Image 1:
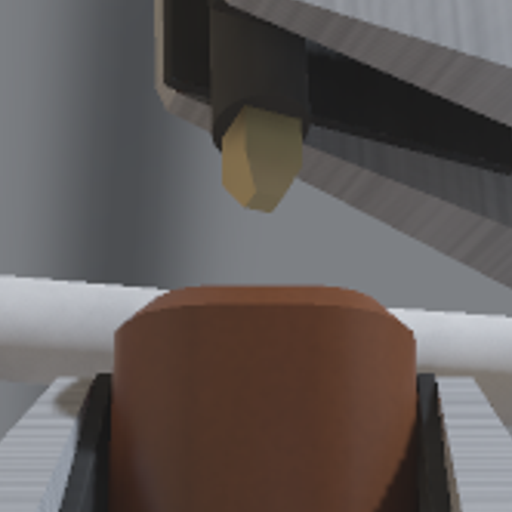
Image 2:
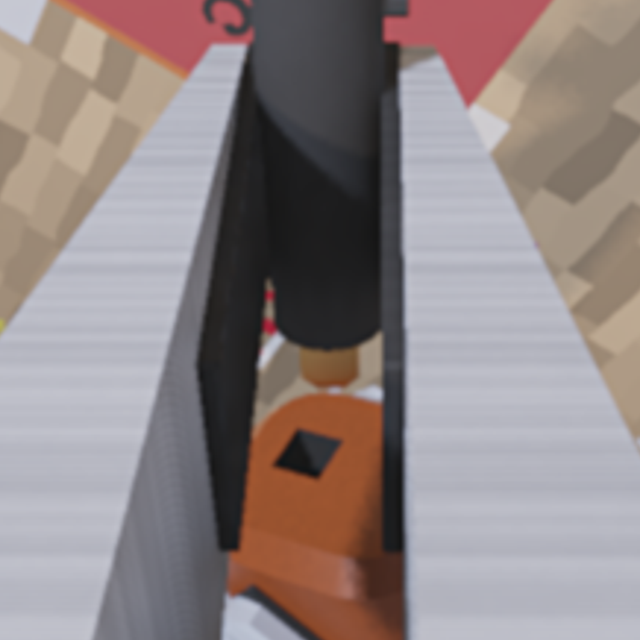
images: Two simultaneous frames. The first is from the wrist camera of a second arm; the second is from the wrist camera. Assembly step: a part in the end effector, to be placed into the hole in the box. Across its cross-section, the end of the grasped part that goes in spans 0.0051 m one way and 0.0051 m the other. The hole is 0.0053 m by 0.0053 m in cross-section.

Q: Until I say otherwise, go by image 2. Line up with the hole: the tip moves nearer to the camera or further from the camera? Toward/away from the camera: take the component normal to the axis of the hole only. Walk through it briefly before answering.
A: Image 2: tip at [331, 378], hole at [307, 453]
Image 1: tip at [263, 202], hole at [255, 316]
Let g be the gap along the axis, d the offset away from image 2's camera, and s the offset to the right in image 2
s ≈ 3.9 mm
In image 2 it looks 5.7 mm out along the axis: 0.69 g + 0.72 d - 0.02 s = 5.7
In image 1 it looks 0.5 mm across the axis (right is positive): -0.81 d - 0.58 s = 0.5
Solving: g = 11.9 mm, d = -3.4 mm
Answer: Further
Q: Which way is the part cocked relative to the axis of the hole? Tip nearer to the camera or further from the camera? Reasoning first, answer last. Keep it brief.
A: If it were straight, the part would be seen about 47° from end-on
It's seen about 45° from end-on
Its tail end leans 47 - 45 = 2° nearer to the camera, so its tip points further from the camera
Answer: Further
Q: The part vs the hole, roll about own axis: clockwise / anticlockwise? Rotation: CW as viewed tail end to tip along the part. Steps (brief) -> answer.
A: Across its tip, its midline runs from [318, 378] to [345, 378]
Matched to the hole, that would run from [319, 374] to [343, 383]
So it's rolled about 26° anticlockwise
Answer: Anticlockwise
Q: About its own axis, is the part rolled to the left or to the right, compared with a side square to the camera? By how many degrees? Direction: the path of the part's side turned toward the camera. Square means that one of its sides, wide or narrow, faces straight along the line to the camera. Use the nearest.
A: 3° left
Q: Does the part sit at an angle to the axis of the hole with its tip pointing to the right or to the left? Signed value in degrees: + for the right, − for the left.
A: -8
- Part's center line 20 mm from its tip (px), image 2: [325, 202]
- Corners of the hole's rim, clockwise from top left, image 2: [297, 427], [344, 440], [318, 480], [270, 466]
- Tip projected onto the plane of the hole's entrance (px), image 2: [353, 468]
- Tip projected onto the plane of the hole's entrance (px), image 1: [261, 339]
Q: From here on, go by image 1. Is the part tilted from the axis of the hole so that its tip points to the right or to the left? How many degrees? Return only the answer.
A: 2° right
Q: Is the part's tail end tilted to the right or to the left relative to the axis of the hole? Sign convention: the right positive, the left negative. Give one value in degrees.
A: -2
